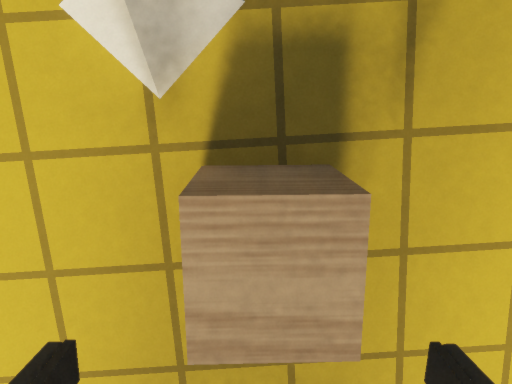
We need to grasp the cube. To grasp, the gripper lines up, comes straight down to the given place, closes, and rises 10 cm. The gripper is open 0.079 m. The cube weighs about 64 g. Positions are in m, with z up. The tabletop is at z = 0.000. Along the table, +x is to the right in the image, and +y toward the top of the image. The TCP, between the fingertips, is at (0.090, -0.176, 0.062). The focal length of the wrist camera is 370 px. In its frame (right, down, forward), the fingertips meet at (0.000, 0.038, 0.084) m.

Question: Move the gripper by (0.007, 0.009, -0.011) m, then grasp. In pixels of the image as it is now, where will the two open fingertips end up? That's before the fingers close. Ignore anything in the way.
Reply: (123, 298) and (435, 301)

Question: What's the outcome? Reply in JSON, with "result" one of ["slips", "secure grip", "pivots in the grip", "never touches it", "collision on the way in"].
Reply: {"result": "never touches it"}
